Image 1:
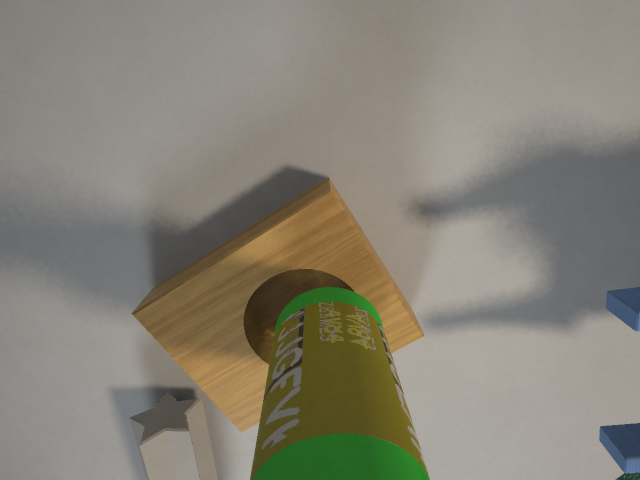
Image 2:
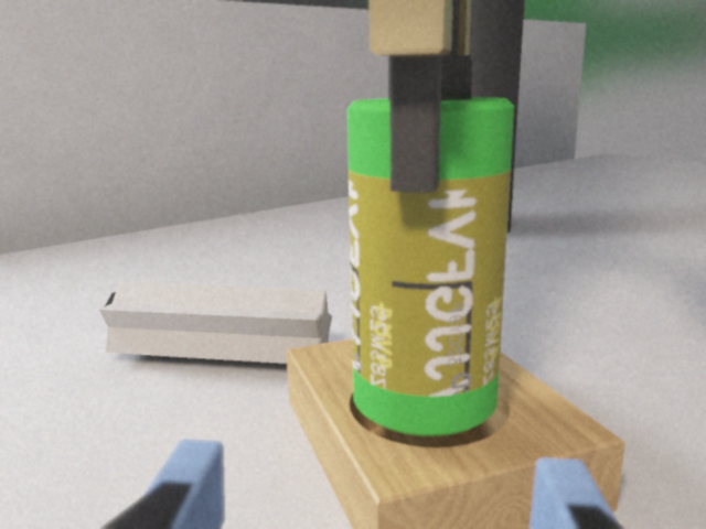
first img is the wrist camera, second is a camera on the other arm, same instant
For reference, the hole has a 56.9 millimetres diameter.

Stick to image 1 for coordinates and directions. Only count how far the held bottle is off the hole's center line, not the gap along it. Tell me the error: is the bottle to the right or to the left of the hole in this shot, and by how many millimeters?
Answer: To the right, 11 millimeters
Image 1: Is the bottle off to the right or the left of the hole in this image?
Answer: The right
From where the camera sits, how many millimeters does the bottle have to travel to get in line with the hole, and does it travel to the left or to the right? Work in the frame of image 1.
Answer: 11 mm, to the left
